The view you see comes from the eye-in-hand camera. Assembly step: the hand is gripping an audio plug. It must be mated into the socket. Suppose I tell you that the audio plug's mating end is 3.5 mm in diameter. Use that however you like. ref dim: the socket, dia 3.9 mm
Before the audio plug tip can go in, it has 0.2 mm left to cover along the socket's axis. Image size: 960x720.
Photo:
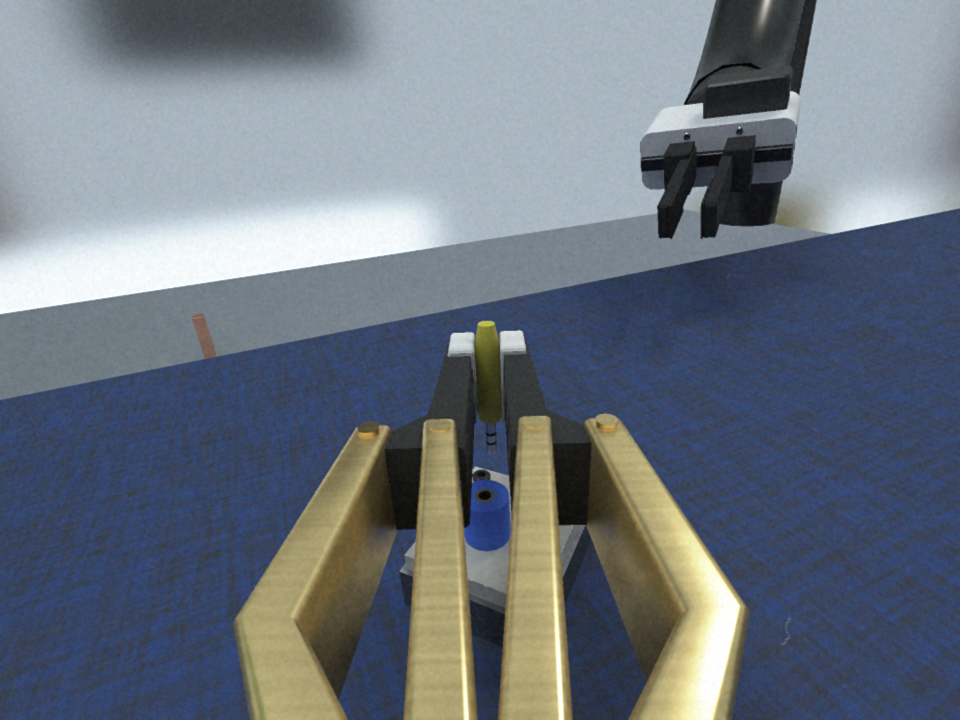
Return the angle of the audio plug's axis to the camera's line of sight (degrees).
55
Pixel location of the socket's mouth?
[484, 495]
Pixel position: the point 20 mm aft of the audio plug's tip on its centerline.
[489, 400]
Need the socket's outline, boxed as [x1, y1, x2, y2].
[478, 491, 491, 500]
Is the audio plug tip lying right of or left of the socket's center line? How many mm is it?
3.1 mm right
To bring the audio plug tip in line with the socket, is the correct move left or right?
left
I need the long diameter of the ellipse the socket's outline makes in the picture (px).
13
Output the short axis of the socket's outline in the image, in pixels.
9
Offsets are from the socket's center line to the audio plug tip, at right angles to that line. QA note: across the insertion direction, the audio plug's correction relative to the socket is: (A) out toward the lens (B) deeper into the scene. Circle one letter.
A
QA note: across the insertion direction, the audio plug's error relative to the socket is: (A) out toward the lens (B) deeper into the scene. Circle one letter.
B
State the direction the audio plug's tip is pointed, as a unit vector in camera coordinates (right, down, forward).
[0.05, 0.91, 0.41]
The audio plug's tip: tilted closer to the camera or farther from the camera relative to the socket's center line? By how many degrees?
1° closer
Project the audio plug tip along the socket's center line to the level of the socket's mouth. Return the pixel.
[491, 453]
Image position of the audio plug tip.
[491, 452]
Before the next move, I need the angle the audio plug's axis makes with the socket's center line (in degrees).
1
